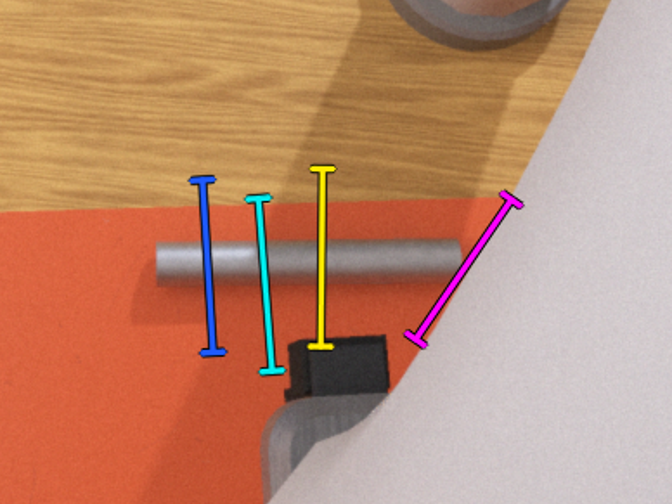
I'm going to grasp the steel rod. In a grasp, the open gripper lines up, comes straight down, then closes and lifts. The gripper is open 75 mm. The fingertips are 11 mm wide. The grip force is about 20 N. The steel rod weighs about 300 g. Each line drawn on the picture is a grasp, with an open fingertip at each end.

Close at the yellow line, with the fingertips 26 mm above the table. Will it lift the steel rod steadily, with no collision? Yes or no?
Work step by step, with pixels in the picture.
Open fingertips: (320, 346) and (322, 168)
Way in: clear.
Between the pads: nothing. They close 7 mm short of it.
Answer: No
